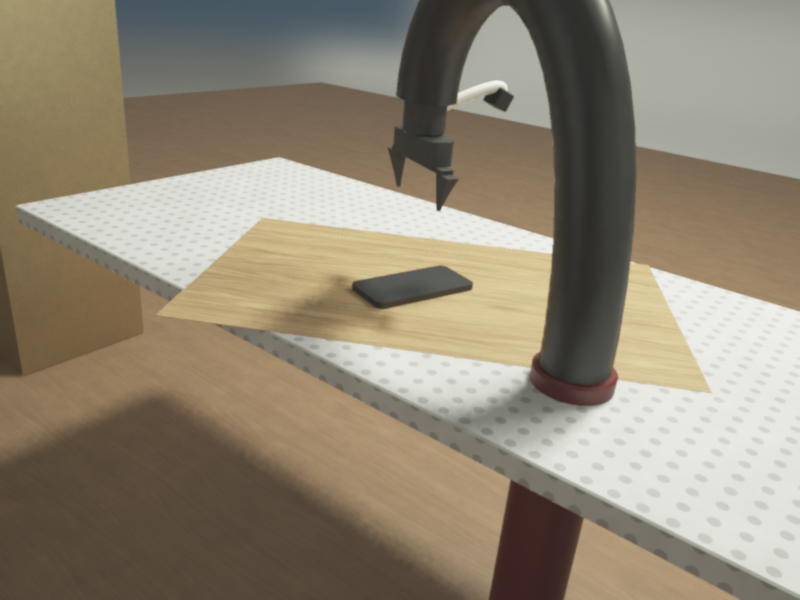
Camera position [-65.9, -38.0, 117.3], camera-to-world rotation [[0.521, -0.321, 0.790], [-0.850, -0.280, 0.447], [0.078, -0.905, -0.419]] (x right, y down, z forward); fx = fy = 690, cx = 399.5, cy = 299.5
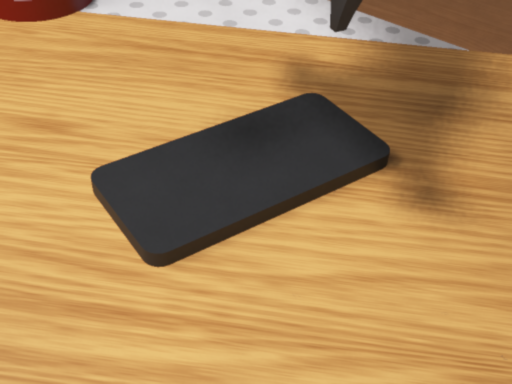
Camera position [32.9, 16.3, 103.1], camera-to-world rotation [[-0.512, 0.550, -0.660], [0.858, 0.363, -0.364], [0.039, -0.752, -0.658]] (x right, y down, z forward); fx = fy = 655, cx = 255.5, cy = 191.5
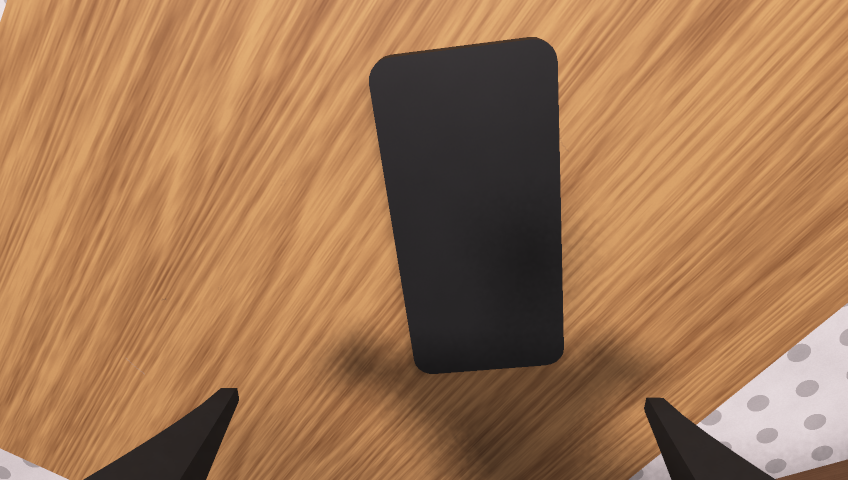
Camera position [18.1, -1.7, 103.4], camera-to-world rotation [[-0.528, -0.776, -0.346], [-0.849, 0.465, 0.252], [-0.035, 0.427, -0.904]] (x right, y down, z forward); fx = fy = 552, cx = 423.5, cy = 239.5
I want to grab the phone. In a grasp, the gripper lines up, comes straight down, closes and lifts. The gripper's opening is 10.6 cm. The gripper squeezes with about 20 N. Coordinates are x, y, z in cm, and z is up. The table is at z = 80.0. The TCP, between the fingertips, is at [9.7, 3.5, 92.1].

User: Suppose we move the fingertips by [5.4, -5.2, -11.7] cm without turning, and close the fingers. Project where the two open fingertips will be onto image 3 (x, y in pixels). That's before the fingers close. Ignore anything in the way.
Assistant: [350, 51] and [619, 52]

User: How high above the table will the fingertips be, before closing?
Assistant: 0.4 cm

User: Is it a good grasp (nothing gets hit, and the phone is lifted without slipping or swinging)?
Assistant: No.
